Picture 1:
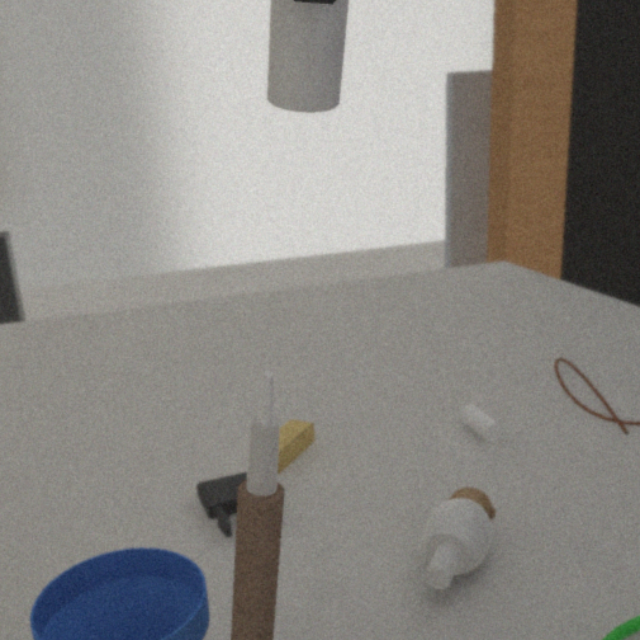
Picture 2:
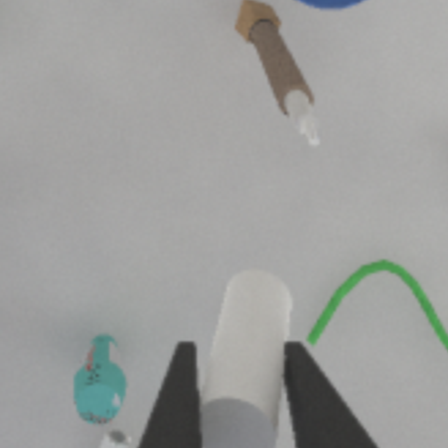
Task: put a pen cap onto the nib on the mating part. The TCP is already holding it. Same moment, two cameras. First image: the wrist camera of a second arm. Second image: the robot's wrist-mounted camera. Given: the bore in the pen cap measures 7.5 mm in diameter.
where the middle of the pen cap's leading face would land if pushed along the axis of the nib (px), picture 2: (231, 157)
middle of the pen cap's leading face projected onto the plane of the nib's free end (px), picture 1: (280, 419)
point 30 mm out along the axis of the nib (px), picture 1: (277, 232)
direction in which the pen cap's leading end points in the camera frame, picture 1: [-0.06, 0.82, 0.56]
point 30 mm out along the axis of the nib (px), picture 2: (343, 202)
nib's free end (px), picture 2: (315, 142)
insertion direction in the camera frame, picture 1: [-0.07, 0.93, 0.36]
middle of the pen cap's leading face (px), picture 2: (258, 297)
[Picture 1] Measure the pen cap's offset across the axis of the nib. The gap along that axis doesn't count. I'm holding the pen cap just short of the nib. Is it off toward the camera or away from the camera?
It's off toward the camera.
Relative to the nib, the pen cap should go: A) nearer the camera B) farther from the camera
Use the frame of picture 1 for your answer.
B
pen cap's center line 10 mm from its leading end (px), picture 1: (307, 33)
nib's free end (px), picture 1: (268, 373)
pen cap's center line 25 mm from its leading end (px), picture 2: (239, 405)
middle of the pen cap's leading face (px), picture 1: (303, 102)
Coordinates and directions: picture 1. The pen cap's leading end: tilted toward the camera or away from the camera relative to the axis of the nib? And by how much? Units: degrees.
away, 13°
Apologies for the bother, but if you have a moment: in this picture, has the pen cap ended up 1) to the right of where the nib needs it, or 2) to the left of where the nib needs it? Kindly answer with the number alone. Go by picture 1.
1
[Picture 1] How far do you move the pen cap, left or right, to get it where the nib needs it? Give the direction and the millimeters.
3 mm left
